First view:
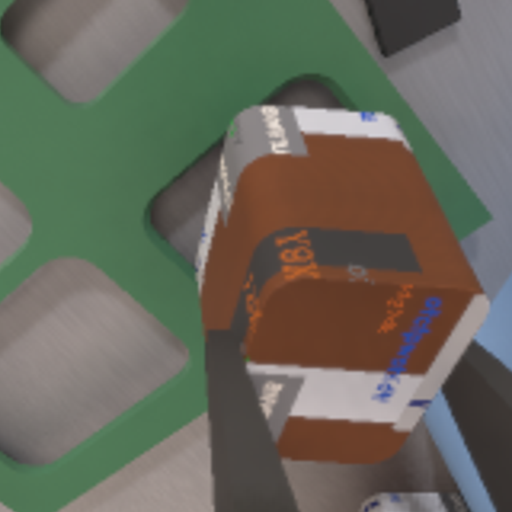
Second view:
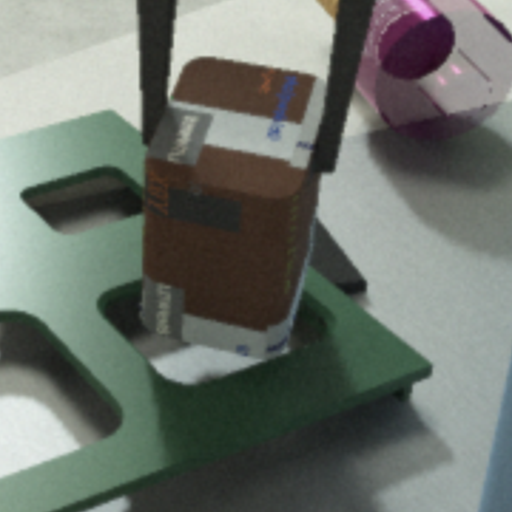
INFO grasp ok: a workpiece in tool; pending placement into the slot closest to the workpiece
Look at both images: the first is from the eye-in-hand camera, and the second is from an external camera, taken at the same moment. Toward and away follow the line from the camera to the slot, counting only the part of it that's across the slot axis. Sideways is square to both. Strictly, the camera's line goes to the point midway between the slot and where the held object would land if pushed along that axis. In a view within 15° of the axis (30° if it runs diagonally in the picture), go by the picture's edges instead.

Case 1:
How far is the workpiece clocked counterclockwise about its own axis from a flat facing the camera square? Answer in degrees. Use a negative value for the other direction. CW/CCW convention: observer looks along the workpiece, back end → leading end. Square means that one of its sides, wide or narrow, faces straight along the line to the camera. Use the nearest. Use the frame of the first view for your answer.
-27
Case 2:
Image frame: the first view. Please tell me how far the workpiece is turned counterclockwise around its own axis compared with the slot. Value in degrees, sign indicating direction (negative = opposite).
40
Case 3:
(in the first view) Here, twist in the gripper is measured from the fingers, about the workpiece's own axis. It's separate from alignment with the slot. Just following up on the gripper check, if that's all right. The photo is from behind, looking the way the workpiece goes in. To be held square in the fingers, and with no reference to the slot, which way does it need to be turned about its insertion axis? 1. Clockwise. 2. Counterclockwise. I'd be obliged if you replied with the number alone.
2
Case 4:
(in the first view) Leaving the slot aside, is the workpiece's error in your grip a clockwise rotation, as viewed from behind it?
Yes
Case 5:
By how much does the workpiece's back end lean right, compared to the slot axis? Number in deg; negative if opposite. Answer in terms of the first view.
-6
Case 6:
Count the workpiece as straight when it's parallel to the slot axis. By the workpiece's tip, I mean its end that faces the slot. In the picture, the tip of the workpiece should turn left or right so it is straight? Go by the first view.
left
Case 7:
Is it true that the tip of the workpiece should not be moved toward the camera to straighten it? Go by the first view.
Yes
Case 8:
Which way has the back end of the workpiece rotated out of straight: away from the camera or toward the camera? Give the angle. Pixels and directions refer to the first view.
Away from the camera, 8°
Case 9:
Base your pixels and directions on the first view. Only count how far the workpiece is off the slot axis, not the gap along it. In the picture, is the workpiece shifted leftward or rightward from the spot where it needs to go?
It's shifted rightward.
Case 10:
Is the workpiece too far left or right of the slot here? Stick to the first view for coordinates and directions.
right
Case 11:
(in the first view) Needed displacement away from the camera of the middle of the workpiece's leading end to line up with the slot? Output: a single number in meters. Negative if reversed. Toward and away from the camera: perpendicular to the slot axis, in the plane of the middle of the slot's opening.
0.0018
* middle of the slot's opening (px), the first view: (270,203)
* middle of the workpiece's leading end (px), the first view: (289,206)
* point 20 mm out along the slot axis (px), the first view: (287,241)
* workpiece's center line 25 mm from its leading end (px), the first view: (308,275)
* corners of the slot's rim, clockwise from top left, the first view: (137,219), (312,67), (408,186), (236,312)
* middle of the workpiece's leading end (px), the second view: (228,281)
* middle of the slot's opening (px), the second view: (215,312)
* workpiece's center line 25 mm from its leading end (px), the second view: (233,213)
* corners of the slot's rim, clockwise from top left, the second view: (92,299), (247,248), (341,326), (179,385)
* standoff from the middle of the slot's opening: 0.0087 m
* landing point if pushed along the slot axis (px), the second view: (226,307)
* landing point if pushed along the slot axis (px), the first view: (282,190)
